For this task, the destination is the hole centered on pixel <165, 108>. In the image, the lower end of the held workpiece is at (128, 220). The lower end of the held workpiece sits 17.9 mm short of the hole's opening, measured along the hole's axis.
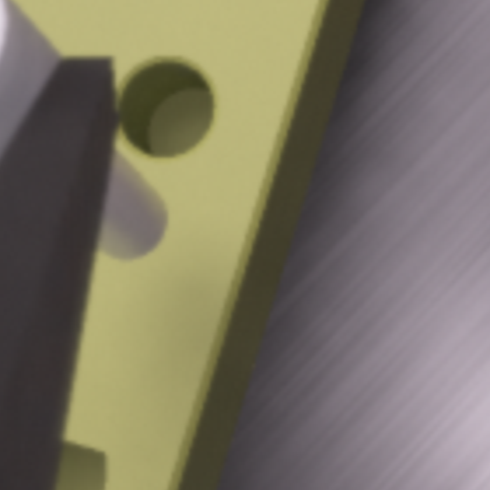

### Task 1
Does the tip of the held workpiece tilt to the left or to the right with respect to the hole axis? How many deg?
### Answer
0°
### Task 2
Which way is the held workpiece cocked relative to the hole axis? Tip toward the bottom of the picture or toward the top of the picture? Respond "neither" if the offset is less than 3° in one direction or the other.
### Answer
down
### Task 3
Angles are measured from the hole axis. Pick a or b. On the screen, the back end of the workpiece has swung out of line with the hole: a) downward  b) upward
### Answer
b
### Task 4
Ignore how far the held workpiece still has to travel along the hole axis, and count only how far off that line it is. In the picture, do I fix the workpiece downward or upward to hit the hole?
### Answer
Fix it upward in the picture.
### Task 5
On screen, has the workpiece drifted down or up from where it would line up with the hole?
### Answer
Down
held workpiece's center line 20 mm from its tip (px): (80, 177)
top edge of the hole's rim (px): (167, 60)
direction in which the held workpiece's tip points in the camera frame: [0.03, 0.36, 0.93]
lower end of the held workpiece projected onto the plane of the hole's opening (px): (162, 237)
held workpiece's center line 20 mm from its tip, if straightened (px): (81, 195)
